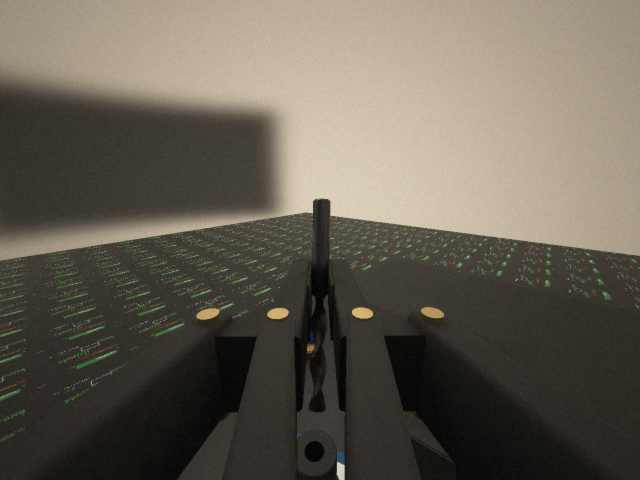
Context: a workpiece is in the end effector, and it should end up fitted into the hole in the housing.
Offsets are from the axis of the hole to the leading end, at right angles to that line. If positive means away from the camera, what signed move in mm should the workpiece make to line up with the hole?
-0.9 mm
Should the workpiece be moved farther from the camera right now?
No
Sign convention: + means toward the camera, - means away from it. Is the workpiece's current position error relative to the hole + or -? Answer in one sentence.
The error is -.
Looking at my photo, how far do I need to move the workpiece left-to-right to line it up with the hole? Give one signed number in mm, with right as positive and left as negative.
-1.1 mm
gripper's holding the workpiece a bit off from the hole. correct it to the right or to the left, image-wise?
to the left
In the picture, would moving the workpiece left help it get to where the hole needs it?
Yes
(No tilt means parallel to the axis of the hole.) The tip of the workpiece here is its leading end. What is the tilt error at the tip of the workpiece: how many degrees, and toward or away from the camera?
13° toward the camera
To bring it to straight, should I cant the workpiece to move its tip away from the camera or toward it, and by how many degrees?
Tip away from the camera, 13°
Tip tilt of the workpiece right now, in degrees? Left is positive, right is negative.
+2°
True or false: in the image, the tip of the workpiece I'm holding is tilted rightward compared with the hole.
False
